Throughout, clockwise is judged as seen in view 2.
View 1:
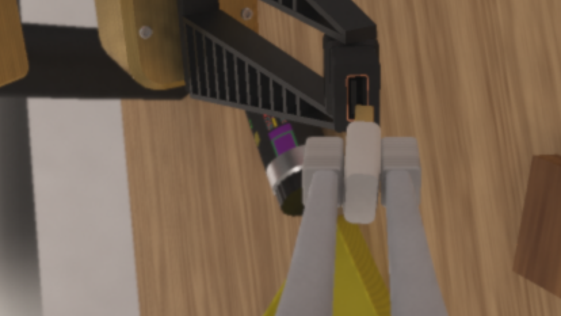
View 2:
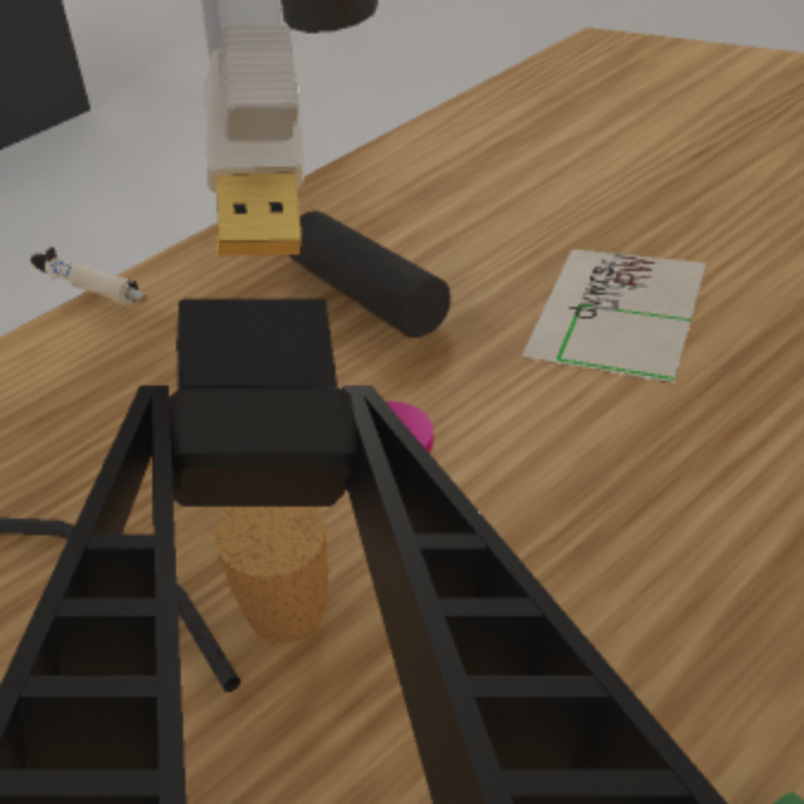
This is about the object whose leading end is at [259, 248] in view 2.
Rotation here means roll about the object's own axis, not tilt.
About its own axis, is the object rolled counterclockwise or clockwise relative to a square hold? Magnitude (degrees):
counterclockwise, 3.9°
